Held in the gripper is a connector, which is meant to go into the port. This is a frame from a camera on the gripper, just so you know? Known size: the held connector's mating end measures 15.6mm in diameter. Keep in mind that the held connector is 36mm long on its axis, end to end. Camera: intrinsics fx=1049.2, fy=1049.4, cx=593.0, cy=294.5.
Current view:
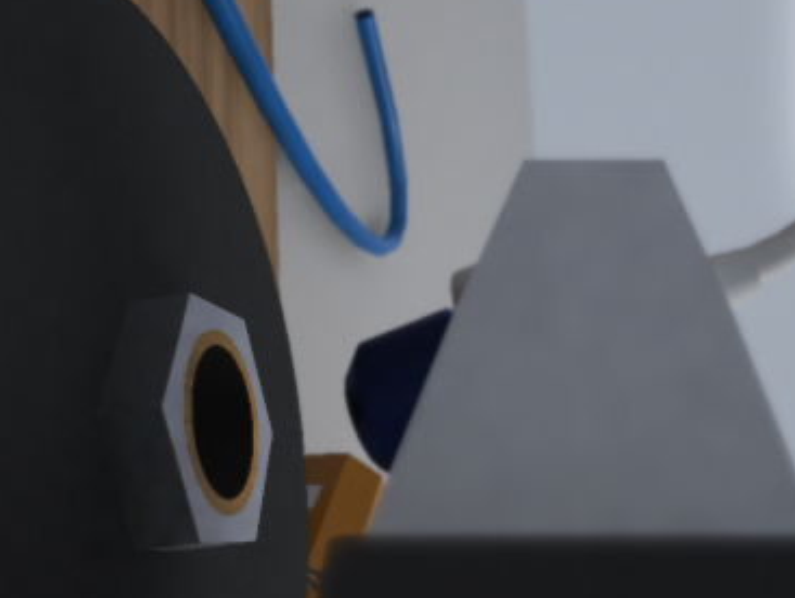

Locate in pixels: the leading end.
(369, 420)

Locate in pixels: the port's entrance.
(224, 421)

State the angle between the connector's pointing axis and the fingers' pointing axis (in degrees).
103 degrees

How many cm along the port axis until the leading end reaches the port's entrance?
1.5 cm

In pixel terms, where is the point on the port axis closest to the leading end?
(370, 402)

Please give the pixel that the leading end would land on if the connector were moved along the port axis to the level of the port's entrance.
(221, 440)

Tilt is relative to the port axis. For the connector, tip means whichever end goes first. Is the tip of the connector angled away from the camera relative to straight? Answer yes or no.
yes

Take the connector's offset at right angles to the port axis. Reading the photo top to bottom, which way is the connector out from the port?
Toward the bottom

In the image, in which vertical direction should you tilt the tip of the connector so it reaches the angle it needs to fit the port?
Up

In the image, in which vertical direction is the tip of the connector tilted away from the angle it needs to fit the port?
Down

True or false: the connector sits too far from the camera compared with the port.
False

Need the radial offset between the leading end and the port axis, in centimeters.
0.2 cm
